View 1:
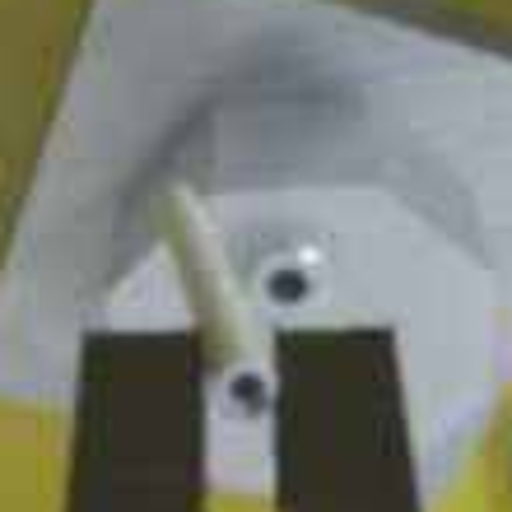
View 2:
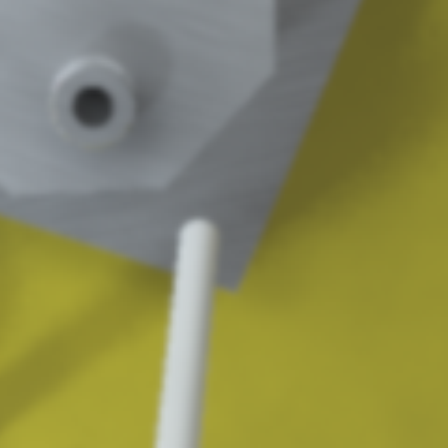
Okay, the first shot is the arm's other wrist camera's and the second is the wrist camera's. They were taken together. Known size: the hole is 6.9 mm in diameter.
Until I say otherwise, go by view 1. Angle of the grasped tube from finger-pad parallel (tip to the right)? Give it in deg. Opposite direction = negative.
-6
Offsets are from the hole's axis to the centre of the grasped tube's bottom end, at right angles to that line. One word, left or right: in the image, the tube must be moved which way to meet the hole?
right
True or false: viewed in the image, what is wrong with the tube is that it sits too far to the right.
False
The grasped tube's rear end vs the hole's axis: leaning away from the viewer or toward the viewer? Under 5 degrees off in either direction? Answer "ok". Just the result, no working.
toward
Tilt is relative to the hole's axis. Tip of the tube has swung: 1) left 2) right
1
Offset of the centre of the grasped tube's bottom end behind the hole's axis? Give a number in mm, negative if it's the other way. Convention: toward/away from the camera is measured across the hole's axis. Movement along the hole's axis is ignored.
-20
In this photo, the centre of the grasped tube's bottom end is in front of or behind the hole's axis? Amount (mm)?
in front, 20 mm
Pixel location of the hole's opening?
(288, 286)
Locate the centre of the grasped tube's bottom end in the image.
(175, 201)
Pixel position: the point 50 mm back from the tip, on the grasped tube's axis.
(207, 287)
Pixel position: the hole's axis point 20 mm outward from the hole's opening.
(293, 364)
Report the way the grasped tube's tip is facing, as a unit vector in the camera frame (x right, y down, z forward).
[-0.11, -0.23, 0.97]
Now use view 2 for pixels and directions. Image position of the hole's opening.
(92, 107)
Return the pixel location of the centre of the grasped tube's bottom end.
(200, 235)
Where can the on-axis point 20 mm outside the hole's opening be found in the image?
(89, 147)
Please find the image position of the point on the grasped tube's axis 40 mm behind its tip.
(181, 419)
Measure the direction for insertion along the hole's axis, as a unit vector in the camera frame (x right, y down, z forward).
[-0.01, -0.56, 0.83]
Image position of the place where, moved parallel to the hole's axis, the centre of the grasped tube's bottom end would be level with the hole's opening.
(198, 222)
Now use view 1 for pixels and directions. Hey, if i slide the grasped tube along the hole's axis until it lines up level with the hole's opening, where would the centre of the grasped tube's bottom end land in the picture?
(175, 182)
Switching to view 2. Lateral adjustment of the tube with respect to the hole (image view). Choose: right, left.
Left
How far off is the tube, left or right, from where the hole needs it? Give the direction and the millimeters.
17 mm right
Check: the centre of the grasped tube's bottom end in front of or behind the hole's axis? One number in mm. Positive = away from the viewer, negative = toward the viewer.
20
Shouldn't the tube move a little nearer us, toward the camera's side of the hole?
Yes
